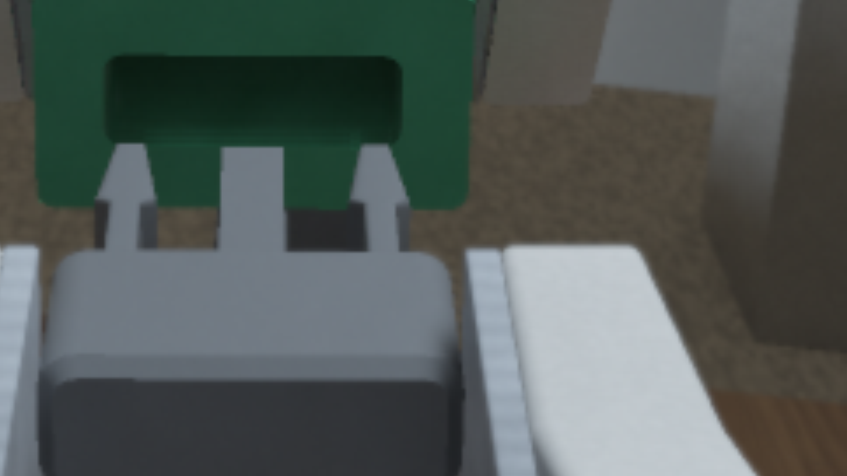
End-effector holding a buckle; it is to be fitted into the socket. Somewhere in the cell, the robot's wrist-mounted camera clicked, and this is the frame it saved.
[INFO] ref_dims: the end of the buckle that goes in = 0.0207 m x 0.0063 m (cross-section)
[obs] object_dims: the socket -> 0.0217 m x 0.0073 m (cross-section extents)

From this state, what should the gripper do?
It's lined up and straight, so guide it straight in.
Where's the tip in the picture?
(252, 185)
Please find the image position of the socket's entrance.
(253, 101)
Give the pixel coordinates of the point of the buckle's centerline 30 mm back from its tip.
(250, 422)
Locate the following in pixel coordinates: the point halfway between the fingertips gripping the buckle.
(251, 384)
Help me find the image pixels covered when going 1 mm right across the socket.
13.8
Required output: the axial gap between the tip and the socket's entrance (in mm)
13.3 mm
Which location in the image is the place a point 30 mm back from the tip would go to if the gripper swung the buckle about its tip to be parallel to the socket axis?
(250, 422)
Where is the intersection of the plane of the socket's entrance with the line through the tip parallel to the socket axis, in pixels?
(253, 101)
